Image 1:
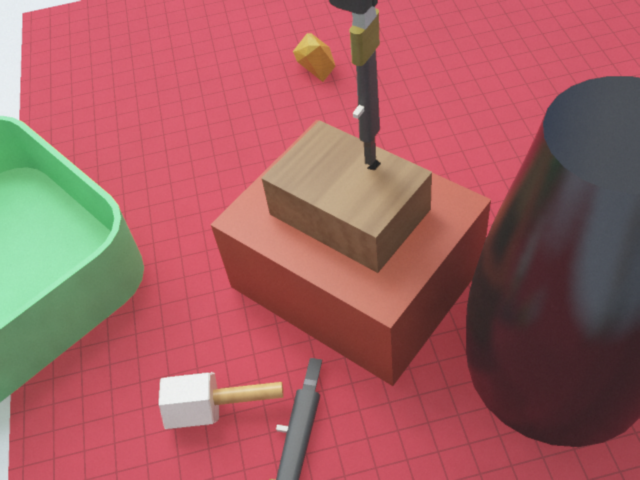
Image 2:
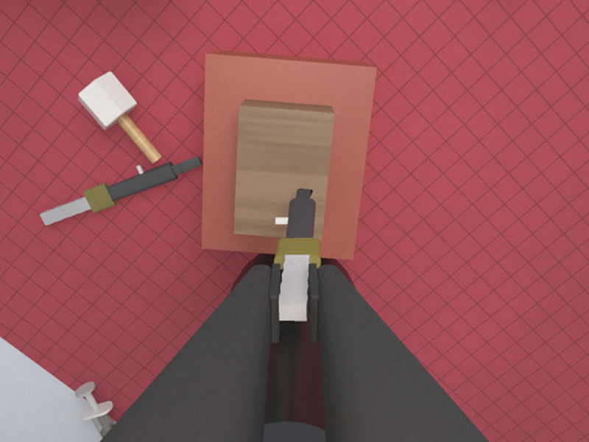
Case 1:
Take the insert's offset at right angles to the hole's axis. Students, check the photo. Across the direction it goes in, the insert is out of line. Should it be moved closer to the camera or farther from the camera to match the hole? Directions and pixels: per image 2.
Farther

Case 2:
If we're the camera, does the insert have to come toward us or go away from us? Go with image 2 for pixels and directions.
away from us

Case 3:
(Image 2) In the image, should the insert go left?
No

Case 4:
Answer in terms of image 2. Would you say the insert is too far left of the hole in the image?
Yes

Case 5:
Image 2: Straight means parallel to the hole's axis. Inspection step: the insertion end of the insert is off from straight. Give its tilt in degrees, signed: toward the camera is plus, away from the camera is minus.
2°

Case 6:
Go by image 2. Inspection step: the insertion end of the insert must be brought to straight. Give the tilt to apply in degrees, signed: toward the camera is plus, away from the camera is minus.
-2°

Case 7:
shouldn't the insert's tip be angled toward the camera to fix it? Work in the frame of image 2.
no

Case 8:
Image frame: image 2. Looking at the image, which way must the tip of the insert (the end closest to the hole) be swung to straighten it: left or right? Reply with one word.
left

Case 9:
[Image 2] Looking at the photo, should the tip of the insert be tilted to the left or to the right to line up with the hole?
To the left.

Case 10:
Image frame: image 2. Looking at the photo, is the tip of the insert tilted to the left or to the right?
To the right.
